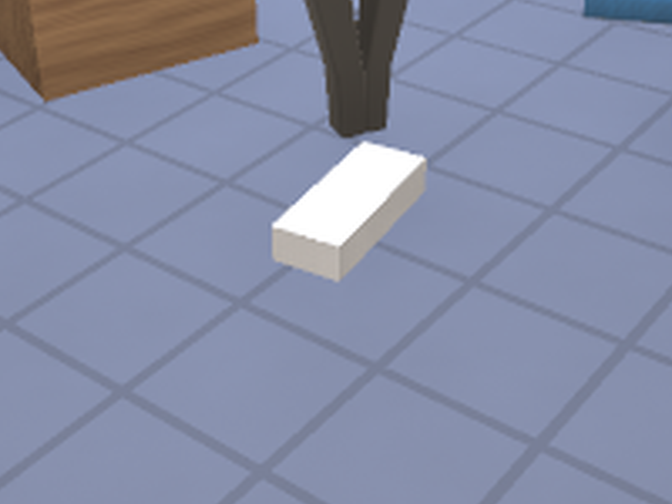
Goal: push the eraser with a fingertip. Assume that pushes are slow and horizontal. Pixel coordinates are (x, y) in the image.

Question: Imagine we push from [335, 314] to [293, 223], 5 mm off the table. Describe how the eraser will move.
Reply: It slides, and turns clockwise by about 30° (seen from above).
